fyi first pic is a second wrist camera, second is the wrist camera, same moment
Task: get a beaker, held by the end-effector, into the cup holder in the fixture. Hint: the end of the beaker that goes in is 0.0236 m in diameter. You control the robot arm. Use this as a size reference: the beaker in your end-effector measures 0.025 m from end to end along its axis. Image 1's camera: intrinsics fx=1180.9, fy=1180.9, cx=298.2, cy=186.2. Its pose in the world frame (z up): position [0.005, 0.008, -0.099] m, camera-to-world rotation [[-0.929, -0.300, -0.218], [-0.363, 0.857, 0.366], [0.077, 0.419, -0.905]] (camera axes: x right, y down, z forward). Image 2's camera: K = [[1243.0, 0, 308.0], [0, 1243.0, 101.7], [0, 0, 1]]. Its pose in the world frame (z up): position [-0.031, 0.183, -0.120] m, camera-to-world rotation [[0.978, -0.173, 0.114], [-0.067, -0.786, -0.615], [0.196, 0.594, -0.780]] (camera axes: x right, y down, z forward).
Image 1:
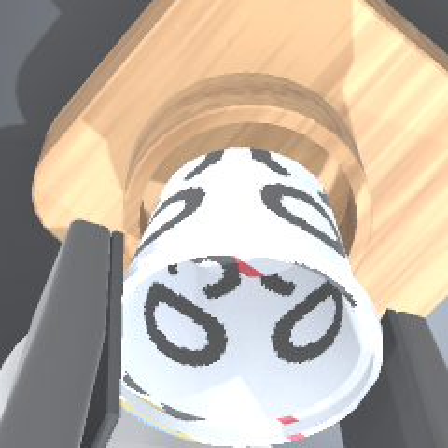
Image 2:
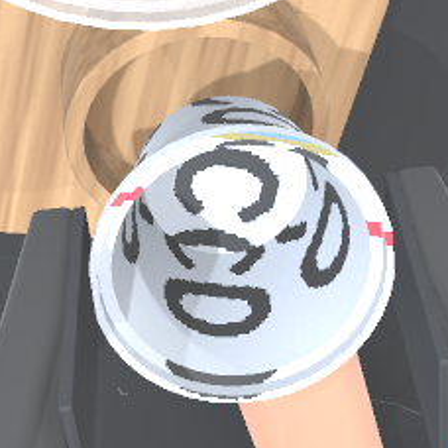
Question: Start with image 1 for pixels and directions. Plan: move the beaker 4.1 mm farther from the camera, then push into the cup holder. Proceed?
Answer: No. Swing the beaker's back end 5 deg right and 15 deg closer to the camera, pivoting on its leading end. Then make that move, and guide it straight in.
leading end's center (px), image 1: [244, 215]
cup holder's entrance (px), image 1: [248, 223]
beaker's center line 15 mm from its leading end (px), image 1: [240, 293]
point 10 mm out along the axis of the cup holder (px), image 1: [251, 256]
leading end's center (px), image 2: [225, 178]
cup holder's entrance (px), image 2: [200, 133]
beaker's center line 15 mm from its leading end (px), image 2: [236, 230]
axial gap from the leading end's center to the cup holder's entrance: 5.9 mm
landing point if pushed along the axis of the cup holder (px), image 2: [219, 150]
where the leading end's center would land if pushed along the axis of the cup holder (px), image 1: [243, 197]
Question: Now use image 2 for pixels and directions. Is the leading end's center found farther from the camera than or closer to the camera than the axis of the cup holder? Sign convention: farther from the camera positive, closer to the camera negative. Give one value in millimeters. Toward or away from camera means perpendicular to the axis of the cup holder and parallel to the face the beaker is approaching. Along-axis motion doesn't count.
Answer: 3.7
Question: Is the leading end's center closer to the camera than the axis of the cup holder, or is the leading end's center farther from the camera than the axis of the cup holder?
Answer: farther
